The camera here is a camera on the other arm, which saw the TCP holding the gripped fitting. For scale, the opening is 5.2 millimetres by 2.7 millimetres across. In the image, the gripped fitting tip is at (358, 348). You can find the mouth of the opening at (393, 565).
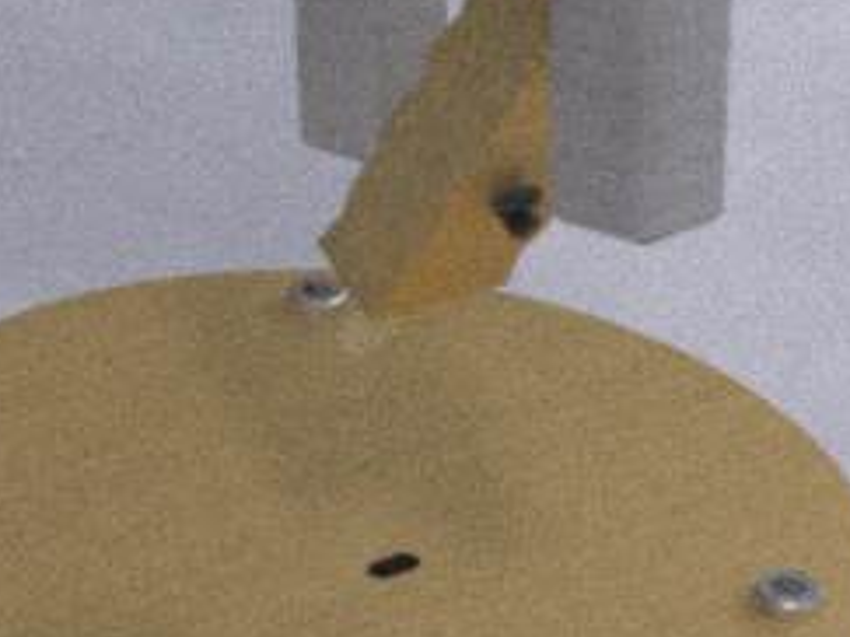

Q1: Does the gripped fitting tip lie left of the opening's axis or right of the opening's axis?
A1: Left

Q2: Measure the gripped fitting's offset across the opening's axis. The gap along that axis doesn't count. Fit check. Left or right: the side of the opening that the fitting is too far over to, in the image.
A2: Left

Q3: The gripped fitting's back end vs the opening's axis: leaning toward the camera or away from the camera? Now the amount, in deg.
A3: Toward, 19°

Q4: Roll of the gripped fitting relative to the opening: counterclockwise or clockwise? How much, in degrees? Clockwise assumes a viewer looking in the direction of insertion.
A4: Hard to tell from this view: somewhere between 23° clockwise and 5° counterclockwise. I'd look again from closer, or from another side.

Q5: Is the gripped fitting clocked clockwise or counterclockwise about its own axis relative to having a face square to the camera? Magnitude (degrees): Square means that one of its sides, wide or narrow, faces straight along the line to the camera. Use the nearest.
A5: Can't tell exactly from this view: somewhere between 37° clockwise and 9° clockwise. A closer look or another angle would help.

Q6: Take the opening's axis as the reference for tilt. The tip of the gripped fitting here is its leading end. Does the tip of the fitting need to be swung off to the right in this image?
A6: Yes.

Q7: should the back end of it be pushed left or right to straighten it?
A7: left

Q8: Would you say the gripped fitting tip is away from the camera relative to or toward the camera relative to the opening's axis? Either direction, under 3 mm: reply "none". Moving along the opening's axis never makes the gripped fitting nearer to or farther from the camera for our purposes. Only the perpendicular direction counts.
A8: none

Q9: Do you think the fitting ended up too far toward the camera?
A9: Yes

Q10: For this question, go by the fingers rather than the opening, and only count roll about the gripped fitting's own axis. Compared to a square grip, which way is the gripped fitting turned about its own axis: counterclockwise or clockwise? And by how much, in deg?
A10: Hard to tell from this view: somewhere between 11° clockwise and 18° counterclockwise. A closer look or another angle would help.

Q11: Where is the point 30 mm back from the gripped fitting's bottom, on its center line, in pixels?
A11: (528, 81)

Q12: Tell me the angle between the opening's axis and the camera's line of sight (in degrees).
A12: 57°

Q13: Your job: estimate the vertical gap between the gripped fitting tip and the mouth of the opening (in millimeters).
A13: 21 mm

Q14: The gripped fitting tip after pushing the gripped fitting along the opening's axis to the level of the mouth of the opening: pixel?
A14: (335, 571)
